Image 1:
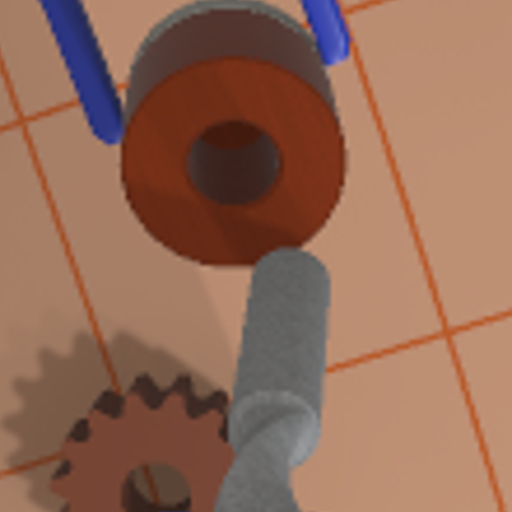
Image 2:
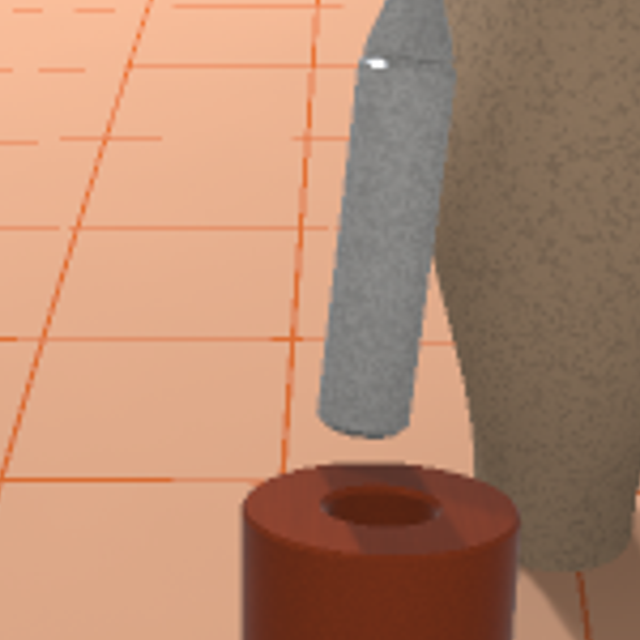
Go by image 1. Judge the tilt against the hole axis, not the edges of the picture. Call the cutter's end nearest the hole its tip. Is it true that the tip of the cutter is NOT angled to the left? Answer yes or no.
yes
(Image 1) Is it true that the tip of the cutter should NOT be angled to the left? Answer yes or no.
no
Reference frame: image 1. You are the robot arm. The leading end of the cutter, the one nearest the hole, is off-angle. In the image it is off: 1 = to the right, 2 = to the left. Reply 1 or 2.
1
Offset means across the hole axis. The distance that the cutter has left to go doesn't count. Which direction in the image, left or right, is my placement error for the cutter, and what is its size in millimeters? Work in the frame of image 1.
Right, 5 mm
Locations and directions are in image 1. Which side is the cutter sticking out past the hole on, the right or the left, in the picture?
right
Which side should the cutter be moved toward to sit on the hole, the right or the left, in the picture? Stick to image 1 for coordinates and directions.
left
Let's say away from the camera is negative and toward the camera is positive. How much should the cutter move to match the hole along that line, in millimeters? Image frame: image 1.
+13 mm
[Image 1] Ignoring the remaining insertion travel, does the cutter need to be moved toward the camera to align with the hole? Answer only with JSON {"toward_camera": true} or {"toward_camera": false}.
{"toward_camera": true}
